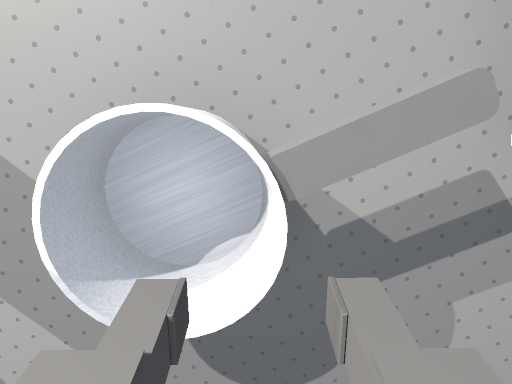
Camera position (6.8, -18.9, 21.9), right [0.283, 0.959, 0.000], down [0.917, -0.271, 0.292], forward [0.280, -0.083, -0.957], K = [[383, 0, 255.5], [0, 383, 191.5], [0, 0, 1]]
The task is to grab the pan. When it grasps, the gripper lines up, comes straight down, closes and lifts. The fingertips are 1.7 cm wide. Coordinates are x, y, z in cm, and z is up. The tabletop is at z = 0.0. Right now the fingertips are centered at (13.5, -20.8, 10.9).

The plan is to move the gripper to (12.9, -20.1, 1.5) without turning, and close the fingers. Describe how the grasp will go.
It's held firmly, and lifts cleanly.

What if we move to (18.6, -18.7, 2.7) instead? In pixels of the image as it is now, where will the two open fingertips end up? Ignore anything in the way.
(279, 284) and (358, 284)

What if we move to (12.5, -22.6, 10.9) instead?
(126, 287) and (265, 286)

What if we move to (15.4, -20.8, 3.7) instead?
(223, 252) and (310, 252)

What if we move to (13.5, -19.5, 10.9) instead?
(227, 289) and (366, 288)
